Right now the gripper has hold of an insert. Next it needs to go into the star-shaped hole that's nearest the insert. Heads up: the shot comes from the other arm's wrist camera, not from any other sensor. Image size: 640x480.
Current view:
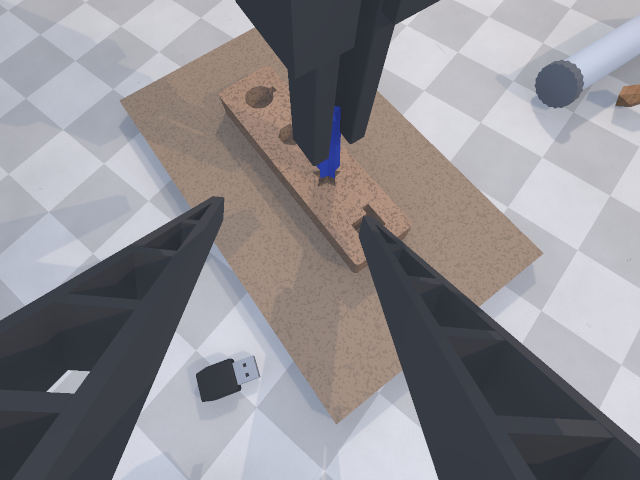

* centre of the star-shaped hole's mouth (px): (326, 175)
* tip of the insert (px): (327, 169)
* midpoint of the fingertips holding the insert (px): (328, 138)
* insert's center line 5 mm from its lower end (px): (327, 165)
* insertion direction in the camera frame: [0.03, 0.34, 0.94]
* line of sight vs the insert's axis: 32°
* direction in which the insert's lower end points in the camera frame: [0.03, 0.34, 0.94]
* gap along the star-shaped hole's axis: 5.4 mm
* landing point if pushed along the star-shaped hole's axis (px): (328, 174)
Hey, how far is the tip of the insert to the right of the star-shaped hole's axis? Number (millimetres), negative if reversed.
0.8
